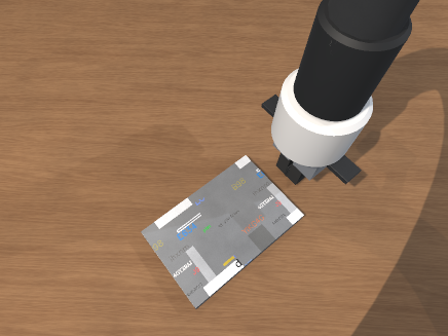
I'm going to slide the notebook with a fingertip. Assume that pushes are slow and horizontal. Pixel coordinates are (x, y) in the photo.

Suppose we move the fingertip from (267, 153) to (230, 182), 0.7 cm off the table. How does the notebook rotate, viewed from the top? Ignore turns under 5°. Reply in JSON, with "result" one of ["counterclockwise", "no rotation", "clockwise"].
{"result": "counterclockwise"}
